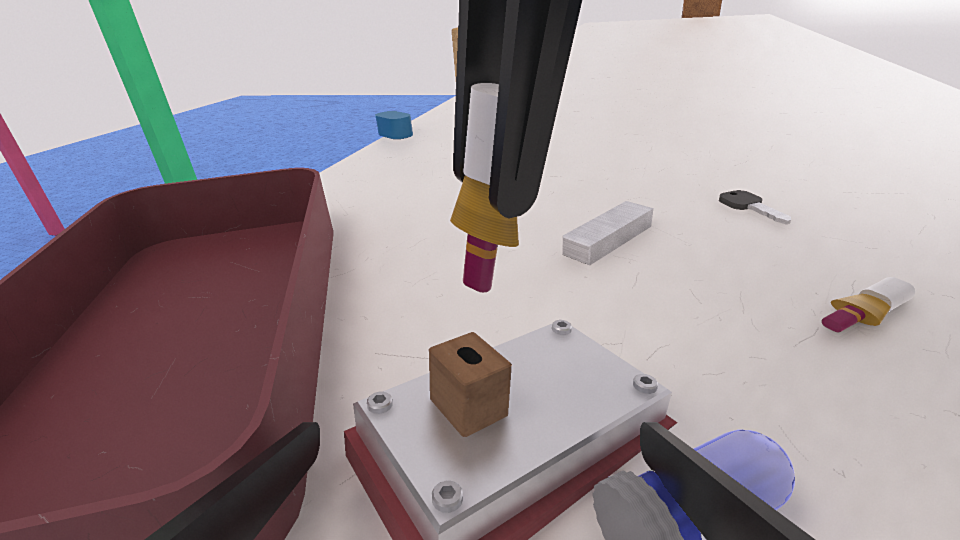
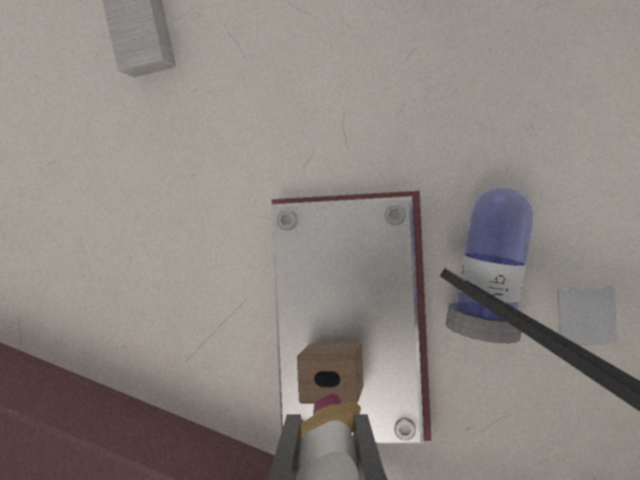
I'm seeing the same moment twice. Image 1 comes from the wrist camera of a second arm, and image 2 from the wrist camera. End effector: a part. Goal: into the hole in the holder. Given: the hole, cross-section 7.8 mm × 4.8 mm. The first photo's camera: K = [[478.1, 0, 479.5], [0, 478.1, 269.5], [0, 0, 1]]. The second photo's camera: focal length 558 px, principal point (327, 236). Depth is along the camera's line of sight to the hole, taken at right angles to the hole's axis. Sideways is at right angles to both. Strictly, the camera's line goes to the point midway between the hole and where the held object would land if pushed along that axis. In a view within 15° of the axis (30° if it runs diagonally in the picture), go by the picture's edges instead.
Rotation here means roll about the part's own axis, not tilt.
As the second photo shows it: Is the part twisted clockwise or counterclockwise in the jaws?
counterclockwise
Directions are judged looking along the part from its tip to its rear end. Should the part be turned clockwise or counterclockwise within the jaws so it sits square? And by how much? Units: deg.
26° counterclockwise
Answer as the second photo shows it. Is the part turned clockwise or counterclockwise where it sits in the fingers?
counterclockwise
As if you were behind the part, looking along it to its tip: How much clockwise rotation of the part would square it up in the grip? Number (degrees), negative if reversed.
26
